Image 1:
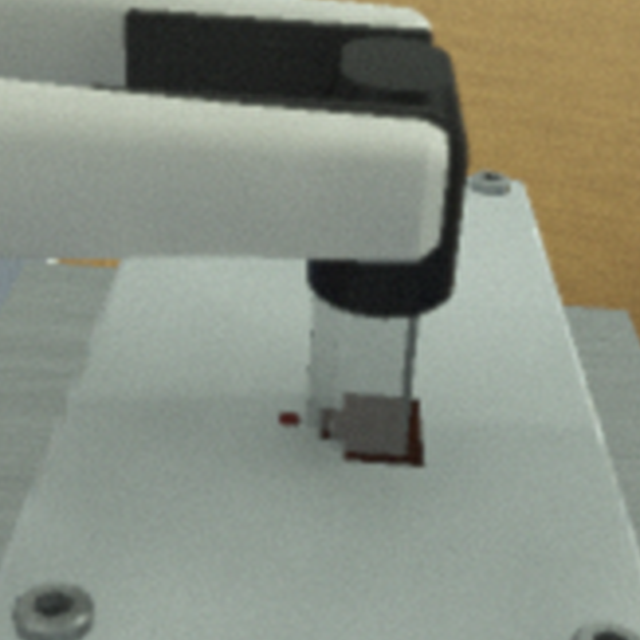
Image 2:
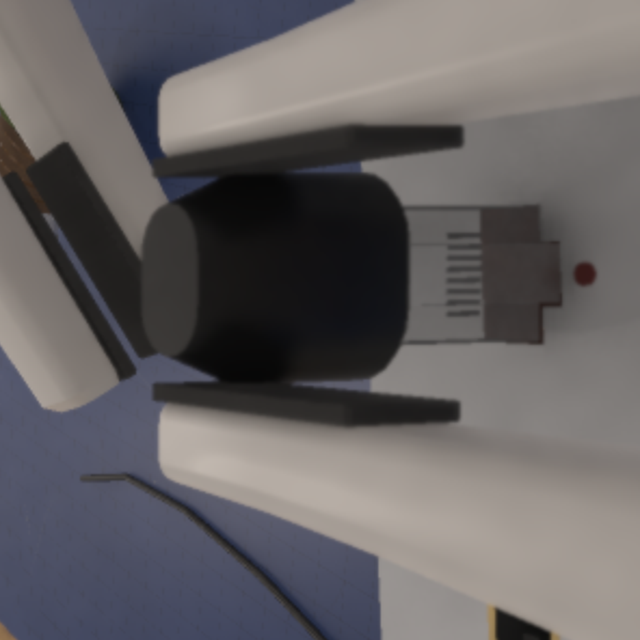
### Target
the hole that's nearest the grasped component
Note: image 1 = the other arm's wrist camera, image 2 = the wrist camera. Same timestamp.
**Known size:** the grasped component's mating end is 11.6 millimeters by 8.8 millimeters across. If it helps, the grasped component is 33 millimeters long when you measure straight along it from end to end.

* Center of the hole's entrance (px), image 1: x=383, y=428
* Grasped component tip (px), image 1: x=367, y=417
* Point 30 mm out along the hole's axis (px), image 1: x=420, y=111
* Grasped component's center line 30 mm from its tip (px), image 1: x=393, y=103
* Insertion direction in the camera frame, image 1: [-0.09, 0.88, 0.46]
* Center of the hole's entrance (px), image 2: x=510, y=275
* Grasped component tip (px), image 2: x=513, y=273
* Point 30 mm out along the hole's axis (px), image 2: x=202, y=301
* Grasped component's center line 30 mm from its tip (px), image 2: x=205, y=279
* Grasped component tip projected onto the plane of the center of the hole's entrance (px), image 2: x=523, y=272
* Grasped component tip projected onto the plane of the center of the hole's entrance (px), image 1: x=365, y=428
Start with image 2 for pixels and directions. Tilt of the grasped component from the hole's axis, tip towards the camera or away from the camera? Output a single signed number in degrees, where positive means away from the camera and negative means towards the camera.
2
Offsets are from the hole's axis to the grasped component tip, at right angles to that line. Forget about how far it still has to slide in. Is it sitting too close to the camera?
Yes
